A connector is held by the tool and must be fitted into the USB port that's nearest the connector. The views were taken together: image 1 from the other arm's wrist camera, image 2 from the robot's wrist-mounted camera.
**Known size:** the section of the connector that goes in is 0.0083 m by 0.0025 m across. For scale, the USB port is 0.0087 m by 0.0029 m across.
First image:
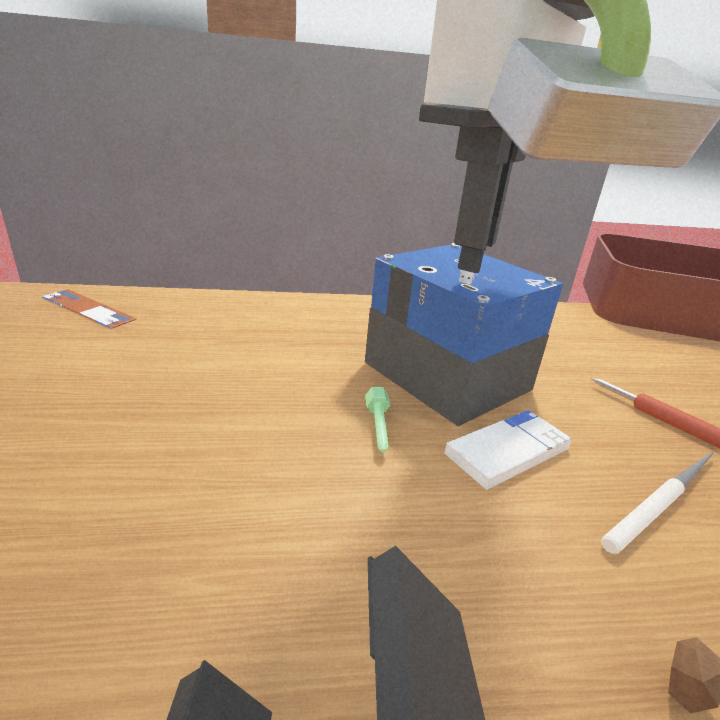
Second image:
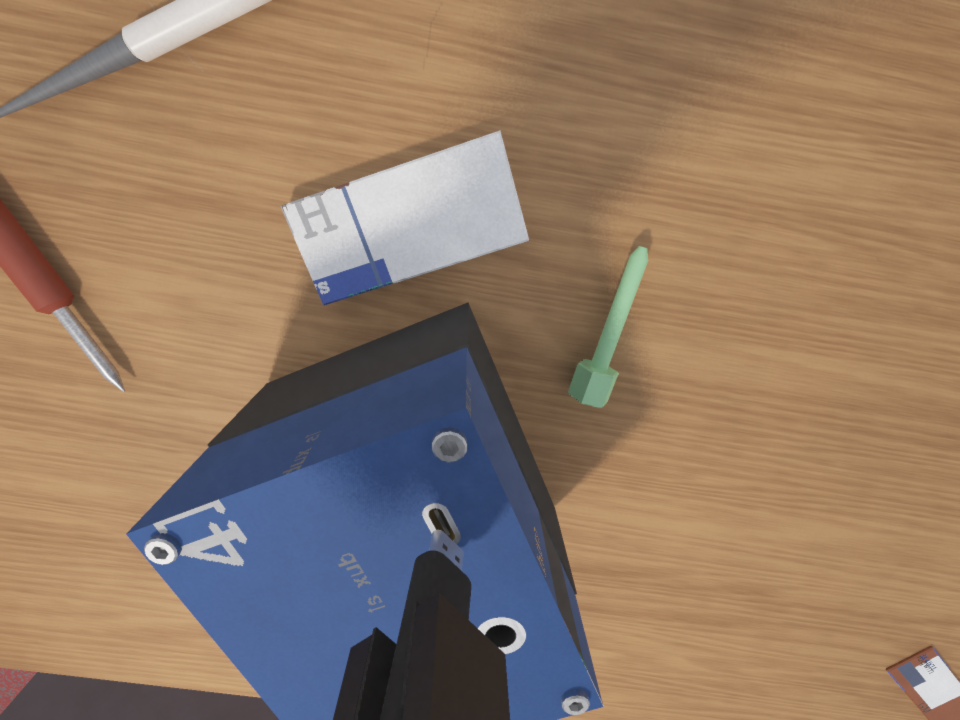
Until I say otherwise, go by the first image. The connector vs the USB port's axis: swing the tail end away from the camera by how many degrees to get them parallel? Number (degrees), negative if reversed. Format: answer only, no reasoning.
-7
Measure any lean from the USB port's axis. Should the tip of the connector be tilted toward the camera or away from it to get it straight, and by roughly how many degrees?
Away from the camera, 7°
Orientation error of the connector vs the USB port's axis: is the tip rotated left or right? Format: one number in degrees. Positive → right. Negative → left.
-1
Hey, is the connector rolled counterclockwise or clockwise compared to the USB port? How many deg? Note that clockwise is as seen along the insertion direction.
Counterclockwise, 16 degrees
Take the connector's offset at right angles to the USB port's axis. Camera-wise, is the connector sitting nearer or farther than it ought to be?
farther
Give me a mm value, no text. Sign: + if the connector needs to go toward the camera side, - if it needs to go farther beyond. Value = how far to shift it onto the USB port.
1.9
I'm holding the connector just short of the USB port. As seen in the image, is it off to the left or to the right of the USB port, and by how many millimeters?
To the left, 2.6 mm
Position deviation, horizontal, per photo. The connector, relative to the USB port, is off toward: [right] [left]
Left
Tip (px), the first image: (465, 282)
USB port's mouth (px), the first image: (469, 287)
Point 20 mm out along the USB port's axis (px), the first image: (476, 251)
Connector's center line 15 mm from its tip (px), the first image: (471, 255)
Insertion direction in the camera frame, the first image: [-0.08, 0.87, 0.49]
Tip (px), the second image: (448, 542)
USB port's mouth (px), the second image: (441, 525)
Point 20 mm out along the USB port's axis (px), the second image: (435, 609)
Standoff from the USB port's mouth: 1.5 mm
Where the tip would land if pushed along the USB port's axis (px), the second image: (448, 537)
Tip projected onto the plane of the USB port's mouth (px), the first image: (464, 285)
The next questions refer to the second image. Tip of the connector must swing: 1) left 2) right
1
